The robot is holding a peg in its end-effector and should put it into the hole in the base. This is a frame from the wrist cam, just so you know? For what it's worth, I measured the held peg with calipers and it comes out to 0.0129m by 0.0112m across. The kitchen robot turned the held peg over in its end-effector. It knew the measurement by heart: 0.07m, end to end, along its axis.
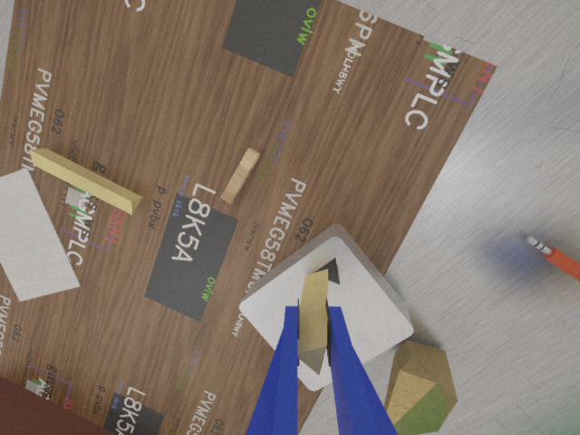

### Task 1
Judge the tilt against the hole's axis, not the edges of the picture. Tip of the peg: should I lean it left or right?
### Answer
Right.
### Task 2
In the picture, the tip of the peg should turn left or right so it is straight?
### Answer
right
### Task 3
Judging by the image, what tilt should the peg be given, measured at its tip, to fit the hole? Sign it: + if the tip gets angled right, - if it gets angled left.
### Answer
2°
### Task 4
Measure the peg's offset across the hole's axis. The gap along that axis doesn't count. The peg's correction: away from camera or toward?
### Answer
Toward the camera.
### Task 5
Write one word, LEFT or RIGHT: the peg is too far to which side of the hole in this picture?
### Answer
LEFT
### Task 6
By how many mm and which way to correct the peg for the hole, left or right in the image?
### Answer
5.1 mm right
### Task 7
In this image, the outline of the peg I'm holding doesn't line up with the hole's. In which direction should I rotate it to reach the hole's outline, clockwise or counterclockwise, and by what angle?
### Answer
Counterclockwise, 20°.
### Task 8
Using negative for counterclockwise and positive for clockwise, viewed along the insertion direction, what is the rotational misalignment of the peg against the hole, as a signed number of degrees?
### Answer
+20°
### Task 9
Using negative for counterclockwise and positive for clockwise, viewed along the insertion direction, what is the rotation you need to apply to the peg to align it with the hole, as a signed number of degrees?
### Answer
-20°
